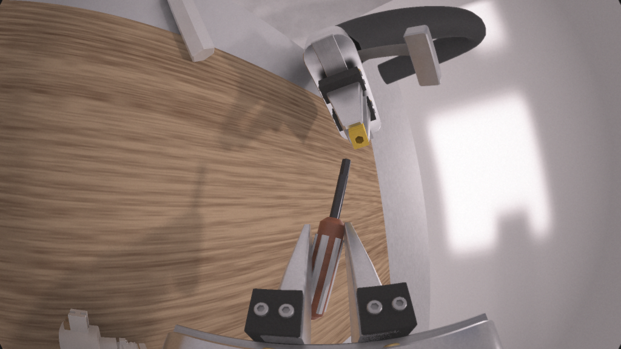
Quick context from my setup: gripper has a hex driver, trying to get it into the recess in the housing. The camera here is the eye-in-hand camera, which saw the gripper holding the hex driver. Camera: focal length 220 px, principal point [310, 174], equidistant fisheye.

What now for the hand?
Tilt the hex driver's back end 16° to the right and 30° toward the viewer, pivoting on its tip. Turn it 14° anticlockwise, as seen from its back end. Shift the hex driver 9.2 mm to the right and 1.4 mm toward the viewer. Then guide it straight in.
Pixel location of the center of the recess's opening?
[359, 140]
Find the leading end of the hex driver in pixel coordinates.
[346, 160]
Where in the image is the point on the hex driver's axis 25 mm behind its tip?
[337, 201]
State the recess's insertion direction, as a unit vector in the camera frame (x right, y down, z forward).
[0.09, -0.61, 0.78]
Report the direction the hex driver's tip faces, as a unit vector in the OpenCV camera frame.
[0.24, -0.92, 0.31]
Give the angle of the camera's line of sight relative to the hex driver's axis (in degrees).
66°
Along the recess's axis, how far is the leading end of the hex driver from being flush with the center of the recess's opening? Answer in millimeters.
18.9 mm
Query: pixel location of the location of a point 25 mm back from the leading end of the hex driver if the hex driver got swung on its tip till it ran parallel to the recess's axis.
[348, 189]
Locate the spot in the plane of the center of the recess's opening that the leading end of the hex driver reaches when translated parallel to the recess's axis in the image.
[345, 143]
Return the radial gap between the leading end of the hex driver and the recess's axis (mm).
9.3 mm
